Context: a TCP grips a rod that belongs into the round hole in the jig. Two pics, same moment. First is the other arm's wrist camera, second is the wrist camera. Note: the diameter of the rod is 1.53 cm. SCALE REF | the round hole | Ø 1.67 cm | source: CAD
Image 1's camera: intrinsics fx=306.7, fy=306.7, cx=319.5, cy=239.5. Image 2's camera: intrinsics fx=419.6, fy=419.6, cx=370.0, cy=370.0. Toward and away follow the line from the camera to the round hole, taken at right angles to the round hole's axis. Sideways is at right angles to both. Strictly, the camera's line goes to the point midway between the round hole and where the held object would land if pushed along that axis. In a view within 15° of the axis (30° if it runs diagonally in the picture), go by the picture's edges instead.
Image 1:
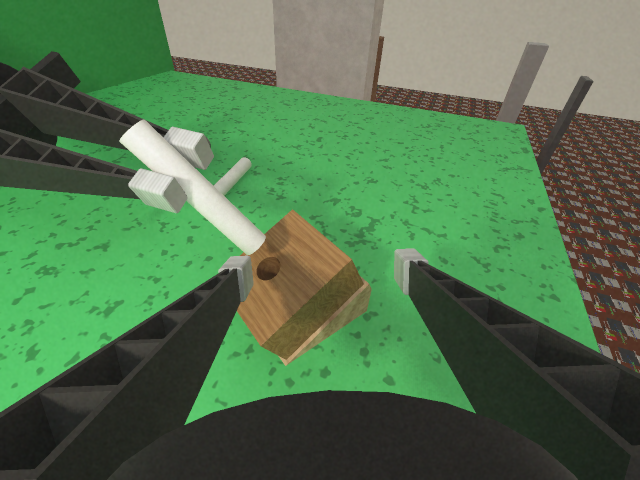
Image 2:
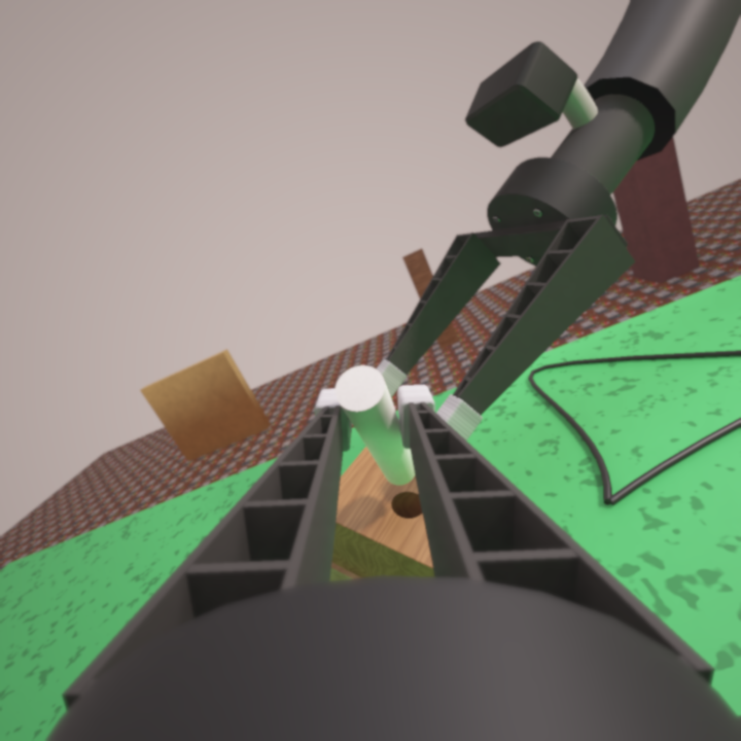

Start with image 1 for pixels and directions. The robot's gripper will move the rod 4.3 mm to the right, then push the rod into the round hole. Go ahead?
Not yet. That move goes the wrong way. Tilt the rod's tail end 4° to the right and 28° nearer to the camera, pivoting on its tip. Move the rod 4.3 mm to the left. Then slide it straight in.
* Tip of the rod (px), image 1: (256, 245)
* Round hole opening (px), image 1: (268, 268)
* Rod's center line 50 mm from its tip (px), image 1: (186, 180)
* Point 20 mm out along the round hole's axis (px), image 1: (253, 252)
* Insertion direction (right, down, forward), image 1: [0.31, 0.52, 0.79]
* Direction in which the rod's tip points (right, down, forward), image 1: [0.62, 0.66, 0.43]
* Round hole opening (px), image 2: (408, 504)
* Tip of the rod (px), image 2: (399, 468)
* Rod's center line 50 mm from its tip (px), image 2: (379, 427)
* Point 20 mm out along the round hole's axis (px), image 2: (408, 475)
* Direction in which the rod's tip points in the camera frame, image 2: [0.21, 0.50, 0.84]
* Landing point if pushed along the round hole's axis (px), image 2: (399, 502)
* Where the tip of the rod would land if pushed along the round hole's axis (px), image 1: (273, 263)
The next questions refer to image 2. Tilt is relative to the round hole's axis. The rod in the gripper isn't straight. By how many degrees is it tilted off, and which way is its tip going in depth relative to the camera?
28°, tip away from the camera
